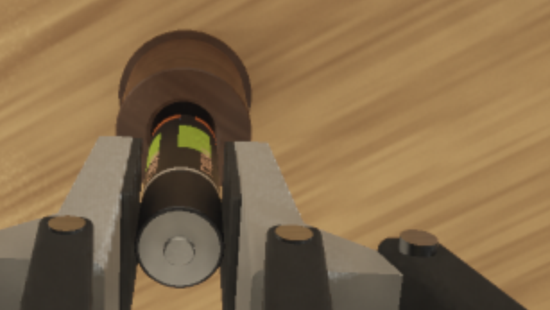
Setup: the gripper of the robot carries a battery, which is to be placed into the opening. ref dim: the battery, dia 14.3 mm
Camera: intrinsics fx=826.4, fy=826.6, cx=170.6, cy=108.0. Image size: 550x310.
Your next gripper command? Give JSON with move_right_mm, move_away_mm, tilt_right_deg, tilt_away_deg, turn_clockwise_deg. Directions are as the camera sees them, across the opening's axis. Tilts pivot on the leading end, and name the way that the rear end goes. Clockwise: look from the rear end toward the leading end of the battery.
{"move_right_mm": -0.1, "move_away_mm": 0.0, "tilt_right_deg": 0, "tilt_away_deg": 0, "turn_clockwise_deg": 0}
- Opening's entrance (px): [183, 134]
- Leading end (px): [183, 146]
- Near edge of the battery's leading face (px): [184, 114]
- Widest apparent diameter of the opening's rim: 66 px
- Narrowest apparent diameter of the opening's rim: 62 px
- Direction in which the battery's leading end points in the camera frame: [0.03, -0.28, 0.96]
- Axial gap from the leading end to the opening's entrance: 8 mm
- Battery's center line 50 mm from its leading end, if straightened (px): [179, 249]
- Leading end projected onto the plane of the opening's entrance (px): [183, 134]
